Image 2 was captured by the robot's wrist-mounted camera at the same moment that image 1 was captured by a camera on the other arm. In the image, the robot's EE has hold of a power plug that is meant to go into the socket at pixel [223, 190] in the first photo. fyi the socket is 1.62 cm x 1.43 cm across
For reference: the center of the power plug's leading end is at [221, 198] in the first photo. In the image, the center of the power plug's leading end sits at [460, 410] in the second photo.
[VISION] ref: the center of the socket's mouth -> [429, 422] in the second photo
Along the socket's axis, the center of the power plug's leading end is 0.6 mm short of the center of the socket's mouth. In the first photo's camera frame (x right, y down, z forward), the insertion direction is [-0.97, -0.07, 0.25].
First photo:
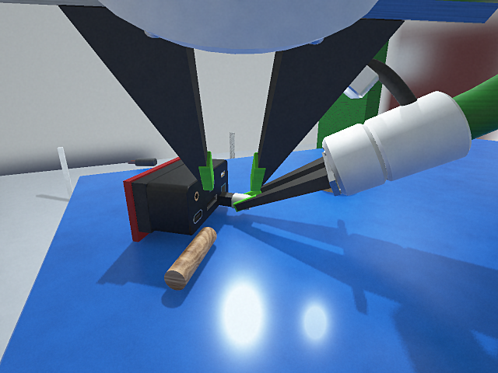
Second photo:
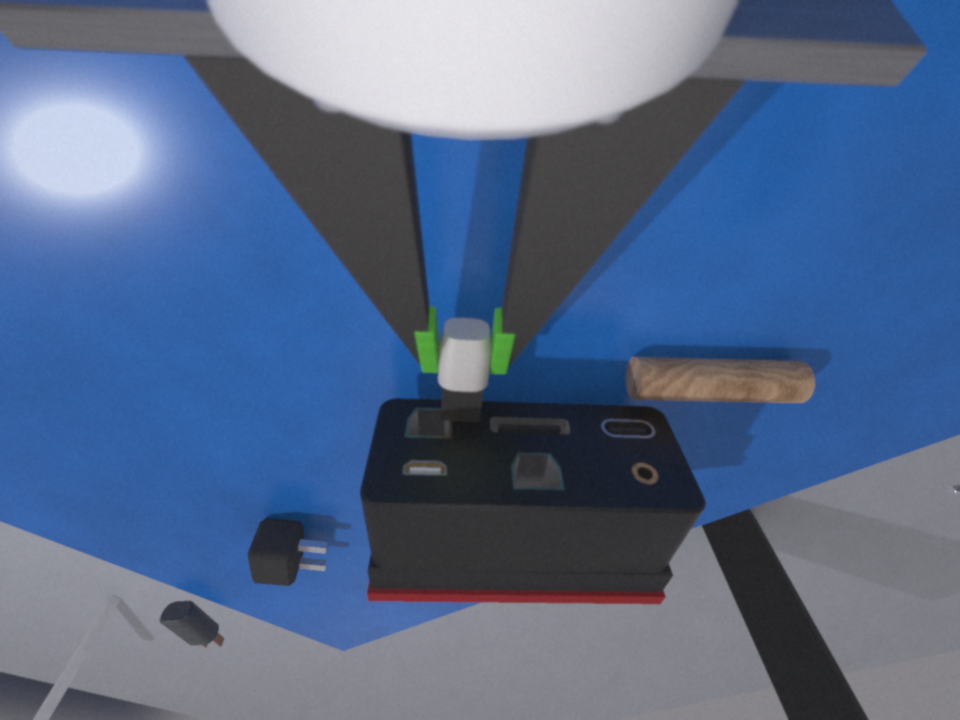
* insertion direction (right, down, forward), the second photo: [-0.06, 0.78, 0.62]
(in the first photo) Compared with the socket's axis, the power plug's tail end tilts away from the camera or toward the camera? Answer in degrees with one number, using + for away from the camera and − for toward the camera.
-1
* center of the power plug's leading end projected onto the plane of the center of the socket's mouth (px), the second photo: [460, 411]
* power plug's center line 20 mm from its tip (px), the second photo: [463, 372]
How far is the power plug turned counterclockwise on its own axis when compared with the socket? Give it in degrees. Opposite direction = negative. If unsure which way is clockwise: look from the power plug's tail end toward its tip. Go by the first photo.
0
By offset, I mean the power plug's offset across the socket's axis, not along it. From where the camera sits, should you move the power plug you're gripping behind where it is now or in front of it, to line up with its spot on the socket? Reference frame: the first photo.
Behind
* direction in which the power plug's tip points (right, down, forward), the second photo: [-0.09, 0.81, 0.58]
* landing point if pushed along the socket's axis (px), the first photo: [220, 198]
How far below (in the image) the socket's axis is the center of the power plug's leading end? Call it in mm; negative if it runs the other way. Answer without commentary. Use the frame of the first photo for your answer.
11.2
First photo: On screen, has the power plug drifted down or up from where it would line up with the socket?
Down
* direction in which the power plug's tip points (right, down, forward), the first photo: [-0.96, -0.12, 0.26]
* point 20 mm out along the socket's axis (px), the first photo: [237, 191]
